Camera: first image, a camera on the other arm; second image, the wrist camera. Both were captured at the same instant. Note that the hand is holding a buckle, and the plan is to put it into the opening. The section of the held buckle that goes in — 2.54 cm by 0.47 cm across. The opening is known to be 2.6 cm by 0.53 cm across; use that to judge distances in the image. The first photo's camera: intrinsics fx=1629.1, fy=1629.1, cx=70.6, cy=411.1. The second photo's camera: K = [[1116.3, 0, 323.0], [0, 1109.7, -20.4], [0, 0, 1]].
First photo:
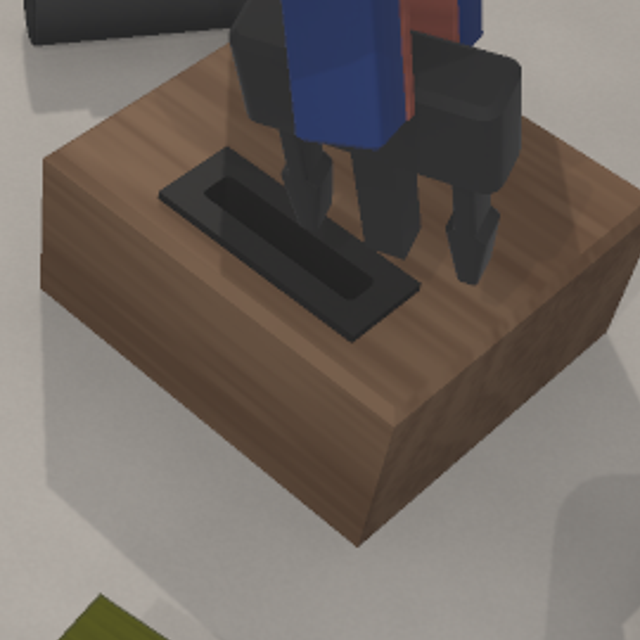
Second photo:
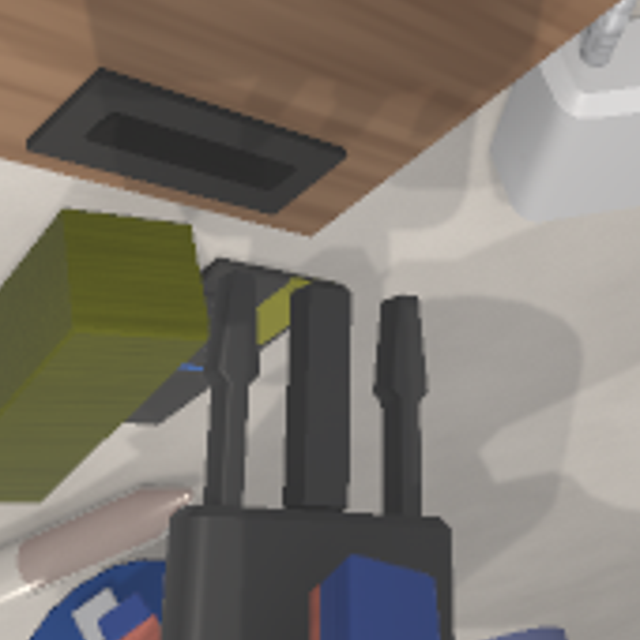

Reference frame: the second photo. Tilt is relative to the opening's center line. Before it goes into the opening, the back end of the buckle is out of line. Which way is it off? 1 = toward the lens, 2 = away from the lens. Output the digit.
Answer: 2

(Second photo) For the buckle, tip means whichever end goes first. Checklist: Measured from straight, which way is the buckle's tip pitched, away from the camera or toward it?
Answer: The tip is pitched 13° toward the camera.

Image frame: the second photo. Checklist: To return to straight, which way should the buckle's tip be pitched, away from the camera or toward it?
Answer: The tip should be pitched 13° away from the camera.

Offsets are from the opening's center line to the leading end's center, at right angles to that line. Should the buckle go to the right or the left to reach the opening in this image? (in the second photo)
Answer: The left

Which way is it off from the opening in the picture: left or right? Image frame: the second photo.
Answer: Right

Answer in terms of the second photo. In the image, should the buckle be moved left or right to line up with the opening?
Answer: Left

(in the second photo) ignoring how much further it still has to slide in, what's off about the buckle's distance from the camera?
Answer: it's too far

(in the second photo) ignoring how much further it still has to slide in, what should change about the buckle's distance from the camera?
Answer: make it closer

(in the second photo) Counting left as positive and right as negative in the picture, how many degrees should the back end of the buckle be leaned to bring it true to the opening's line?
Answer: -15°
